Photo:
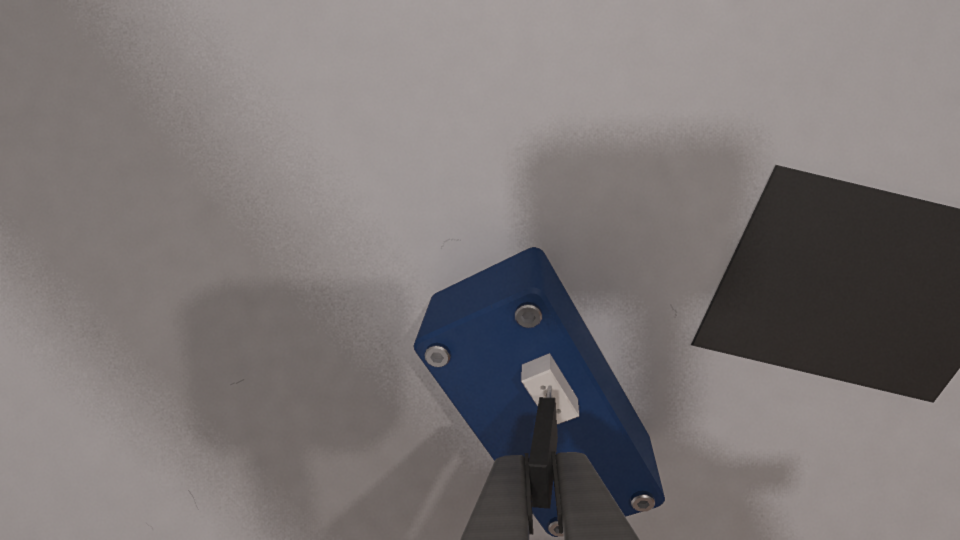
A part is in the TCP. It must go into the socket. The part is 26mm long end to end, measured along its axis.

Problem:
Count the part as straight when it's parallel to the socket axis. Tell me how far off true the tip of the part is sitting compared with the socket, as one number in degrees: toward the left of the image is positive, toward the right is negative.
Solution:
-6°
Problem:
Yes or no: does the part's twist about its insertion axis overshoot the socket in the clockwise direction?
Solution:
Yes
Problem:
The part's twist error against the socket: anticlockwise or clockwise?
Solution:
The twist error is clockwise.
